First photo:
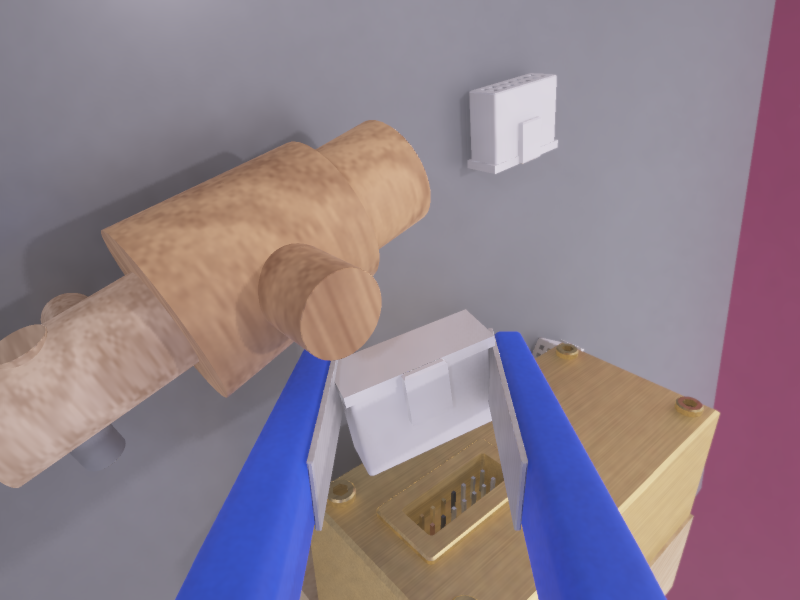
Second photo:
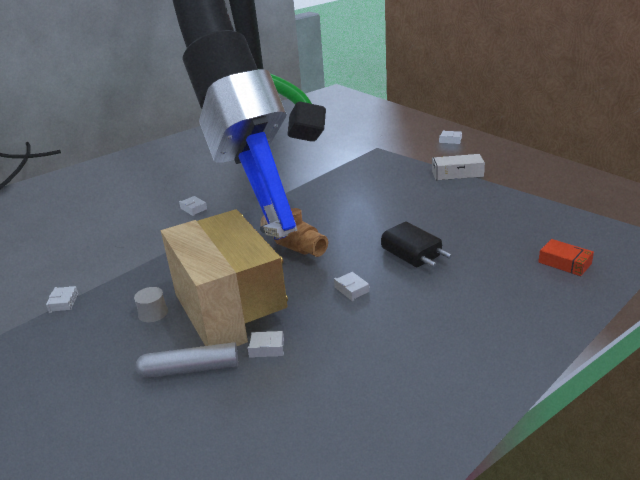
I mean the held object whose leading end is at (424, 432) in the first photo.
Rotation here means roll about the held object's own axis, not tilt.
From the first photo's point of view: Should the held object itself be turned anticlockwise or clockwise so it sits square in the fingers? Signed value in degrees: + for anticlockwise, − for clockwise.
-25

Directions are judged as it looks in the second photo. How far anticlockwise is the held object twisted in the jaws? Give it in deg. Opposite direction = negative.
-25
